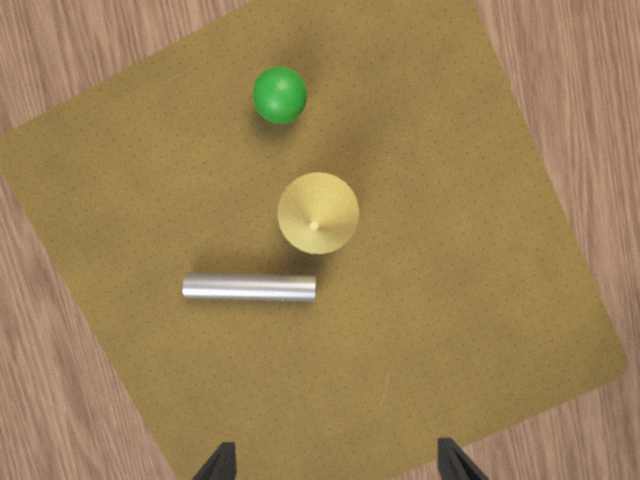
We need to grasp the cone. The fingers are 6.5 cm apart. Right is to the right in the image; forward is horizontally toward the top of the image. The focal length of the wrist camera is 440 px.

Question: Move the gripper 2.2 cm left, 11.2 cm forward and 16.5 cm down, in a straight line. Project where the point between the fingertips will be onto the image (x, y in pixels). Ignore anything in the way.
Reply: [299, 146]

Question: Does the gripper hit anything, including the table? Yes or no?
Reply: No
